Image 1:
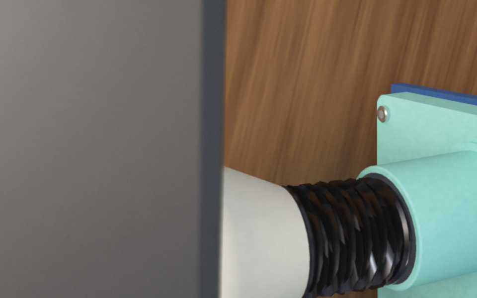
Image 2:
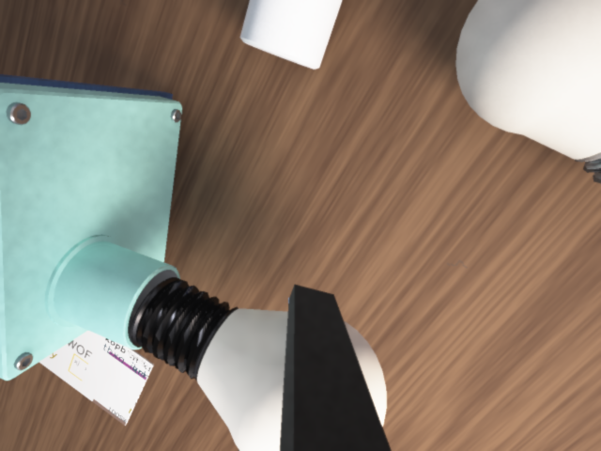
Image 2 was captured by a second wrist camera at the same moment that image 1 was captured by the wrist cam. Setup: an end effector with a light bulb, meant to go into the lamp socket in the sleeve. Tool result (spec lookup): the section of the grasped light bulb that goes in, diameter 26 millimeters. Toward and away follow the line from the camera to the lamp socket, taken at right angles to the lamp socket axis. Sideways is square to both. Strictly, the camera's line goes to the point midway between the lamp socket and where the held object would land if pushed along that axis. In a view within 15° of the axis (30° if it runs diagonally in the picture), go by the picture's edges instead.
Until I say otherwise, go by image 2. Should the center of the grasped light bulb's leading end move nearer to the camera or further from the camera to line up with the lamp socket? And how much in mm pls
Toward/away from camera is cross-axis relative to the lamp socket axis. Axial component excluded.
further, 1 mm

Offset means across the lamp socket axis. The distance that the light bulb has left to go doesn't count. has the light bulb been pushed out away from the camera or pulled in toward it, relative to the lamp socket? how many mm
pulled in toward the camera, 1 mm

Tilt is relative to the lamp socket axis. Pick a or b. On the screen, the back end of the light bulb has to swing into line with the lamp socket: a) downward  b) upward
b

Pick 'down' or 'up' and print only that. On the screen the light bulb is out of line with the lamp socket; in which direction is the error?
down

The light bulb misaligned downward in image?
Yes
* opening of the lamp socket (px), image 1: (381, 228)
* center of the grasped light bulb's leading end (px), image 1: (379, 230)
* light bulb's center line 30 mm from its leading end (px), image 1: (263, 246)
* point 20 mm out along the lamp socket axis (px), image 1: (305, 244)
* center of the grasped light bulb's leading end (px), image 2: (156, 309)
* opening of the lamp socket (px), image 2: (155, 307)
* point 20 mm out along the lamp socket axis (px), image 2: (207, 327)
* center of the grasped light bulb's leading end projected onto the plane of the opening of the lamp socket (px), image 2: (153, 308)
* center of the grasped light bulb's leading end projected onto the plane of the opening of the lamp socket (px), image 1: (384, 229)
